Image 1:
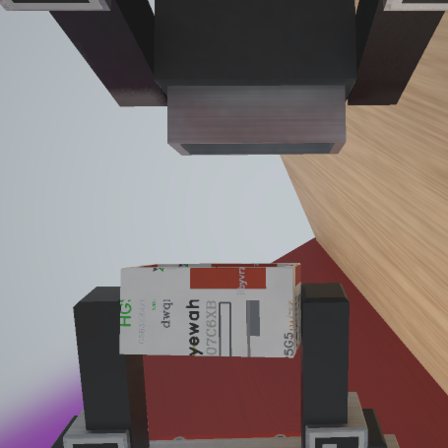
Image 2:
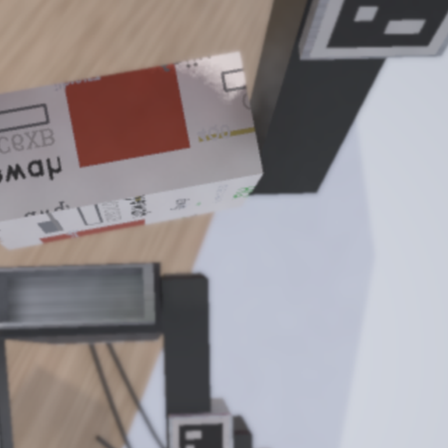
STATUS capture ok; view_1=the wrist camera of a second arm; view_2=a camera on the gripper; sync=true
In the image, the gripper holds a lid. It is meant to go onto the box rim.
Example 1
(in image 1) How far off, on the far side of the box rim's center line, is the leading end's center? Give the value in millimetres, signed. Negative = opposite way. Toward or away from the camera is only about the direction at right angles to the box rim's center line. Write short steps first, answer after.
Leading end at (215, 265), box rim at (258, 149)
Gap along the axis ≈ 28.4 mm
Pushed straight on, it lands at (215, 163)
Its miss has a component of 14.9 px away from the camera
Scale that way ≈ 0.74 px/mm
Offset = 14.9 / 0.74 = 20.1 mm
=> 20.1
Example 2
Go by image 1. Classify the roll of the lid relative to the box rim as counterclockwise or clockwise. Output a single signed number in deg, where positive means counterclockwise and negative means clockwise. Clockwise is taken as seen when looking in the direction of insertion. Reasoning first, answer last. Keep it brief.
Across its leading end, its midline runs from (138, 265) to (296, 264)
Matched to the box rim, that would run from (133, 266) to (297, 264)
So it's rolled about 9° counterclockwise
=> 9
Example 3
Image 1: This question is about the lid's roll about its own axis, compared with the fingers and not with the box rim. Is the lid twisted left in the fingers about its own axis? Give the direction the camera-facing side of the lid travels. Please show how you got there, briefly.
Across its leading end, its midline runs from (138, 265) to (296, 264)
Square in the fingers, that would run from (133, 266) to (297, 264)
So it's rolled about 9° left
=> yes
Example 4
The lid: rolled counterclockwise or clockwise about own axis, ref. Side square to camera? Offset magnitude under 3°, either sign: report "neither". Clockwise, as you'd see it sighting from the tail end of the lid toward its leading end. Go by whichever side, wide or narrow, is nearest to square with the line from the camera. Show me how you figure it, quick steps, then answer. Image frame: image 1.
Across its leading end, its midline runs from (138, 265) to (296, 264)
Square to the camera, that would run from (129, 267) to (296, 263)
So it's rolled about 17° counterclockwise
=> counterclockwise
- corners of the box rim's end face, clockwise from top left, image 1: (167, 143), (346, 141), (338, 154), (181, 155)
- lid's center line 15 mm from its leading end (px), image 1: (215, 320)
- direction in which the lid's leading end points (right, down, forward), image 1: [-0.01, -1.00, 0.06]
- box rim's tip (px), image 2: (70, 295)
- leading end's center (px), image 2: (116, 178)
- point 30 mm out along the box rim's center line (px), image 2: (49, 279)
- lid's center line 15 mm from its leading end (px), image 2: (111, 152)
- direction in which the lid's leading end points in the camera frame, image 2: [-0.03, 0.00, 1.00]
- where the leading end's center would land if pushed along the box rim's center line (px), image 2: (122, 212)
